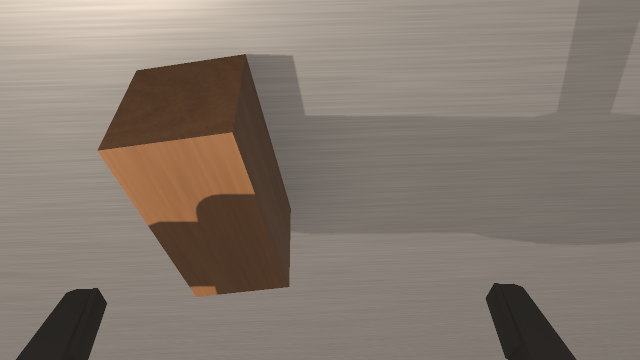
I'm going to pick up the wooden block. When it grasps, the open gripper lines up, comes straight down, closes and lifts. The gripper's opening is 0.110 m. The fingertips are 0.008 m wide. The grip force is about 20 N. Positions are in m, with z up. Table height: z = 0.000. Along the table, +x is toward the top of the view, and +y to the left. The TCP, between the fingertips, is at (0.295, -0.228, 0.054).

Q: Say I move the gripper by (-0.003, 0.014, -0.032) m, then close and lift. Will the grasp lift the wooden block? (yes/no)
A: yes

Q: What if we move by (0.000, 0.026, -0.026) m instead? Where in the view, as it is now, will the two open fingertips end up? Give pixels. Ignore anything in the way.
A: (47, 225) and (389, 223)

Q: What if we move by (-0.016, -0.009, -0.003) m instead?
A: (151, 311) and (499, 306)

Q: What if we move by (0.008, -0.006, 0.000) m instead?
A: (116, 277) and (520, 273)

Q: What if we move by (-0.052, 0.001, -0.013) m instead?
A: (159, 335) and (441, 330)

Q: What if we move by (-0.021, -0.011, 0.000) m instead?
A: (161, 329) and (504, 323)

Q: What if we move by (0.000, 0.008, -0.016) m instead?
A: (91, 250) and (447, 247)
